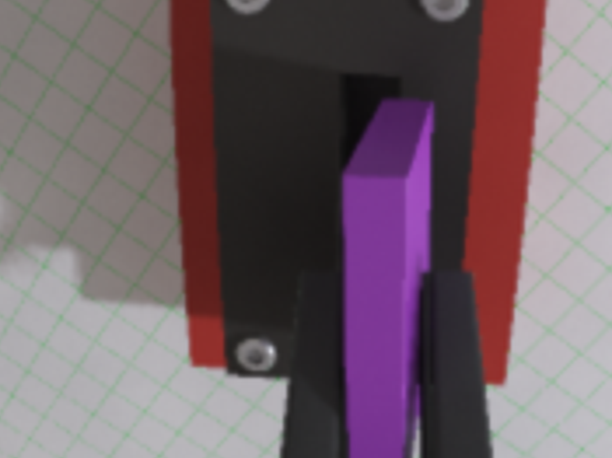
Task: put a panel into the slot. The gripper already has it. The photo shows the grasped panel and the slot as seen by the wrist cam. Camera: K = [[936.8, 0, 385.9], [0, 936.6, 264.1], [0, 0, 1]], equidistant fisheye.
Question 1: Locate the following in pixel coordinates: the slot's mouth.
(366, 218)
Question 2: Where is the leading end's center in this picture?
(405, 246)
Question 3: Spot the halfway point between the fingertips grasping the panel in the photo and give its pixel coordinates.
(386, 291)
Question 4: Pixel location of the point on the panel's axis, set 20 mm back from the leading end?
(390, 305)
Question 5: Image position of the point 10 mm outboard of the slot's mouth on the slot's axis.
(361, 248)
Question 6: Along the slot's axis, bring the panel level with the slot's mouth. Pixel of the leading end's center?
(407, 222)
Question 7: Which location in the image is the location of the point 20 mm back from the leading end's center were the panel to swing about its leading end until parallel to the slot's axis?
(400, 318)
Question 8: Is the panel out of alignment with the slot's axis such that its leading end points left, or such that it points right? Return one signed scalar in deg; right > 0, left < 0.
4
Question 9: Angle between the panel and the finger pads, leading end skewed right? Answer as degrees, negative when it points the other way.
6
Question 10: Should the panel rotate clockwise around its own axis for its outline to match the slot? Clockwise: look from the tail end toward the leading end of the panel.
yes
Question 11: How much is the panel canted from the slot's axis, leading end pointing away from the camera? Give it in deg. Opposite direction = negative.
5
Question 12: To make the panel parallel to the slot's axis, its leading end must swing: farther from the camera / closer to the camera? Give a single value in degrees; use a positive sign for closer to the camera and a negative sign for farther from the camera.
5
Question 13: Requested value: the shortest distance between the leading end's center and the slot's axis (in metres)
0.006
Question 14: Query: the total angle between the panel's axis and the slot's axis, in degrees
6
